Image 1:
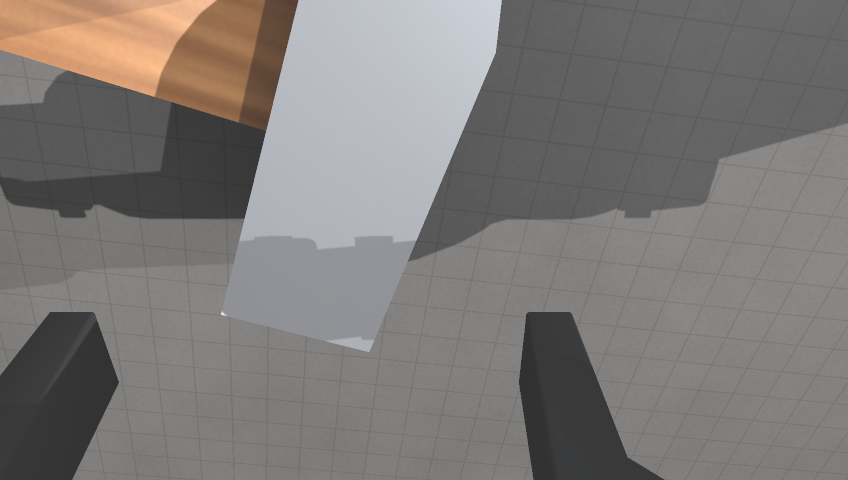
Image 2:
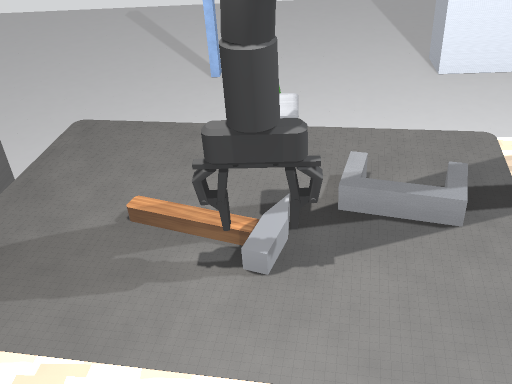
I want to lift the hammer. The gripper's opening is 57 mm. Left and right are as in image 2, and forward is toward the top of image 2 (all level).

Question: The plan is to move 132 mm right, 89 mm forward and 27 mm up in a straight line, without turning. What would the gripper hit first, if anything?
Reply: Nothing
